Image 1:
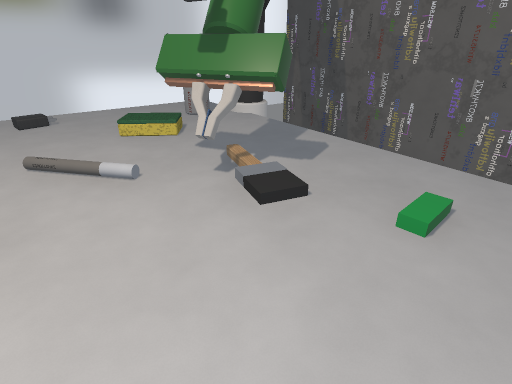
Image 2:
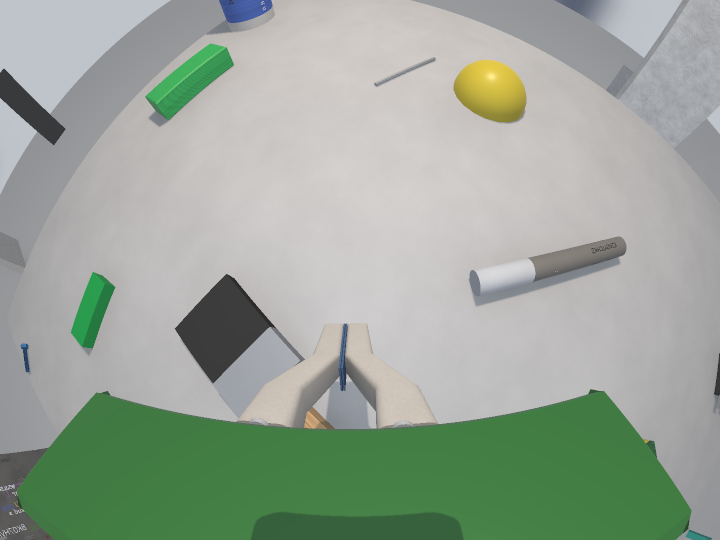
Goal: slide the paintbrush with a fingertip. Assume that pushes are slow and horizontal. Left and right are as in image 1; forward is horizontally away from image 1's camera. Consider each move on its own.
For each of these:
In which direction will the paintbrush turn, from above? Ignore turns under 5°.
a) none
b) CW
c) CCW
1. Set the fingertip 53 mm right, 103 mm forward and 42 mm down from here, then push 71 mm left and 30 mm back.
c
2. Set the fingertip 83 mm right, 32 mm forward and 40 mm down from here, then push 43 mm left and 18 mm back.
c
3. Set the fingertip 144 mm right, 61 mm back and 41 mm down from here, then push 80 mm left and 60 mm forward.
b
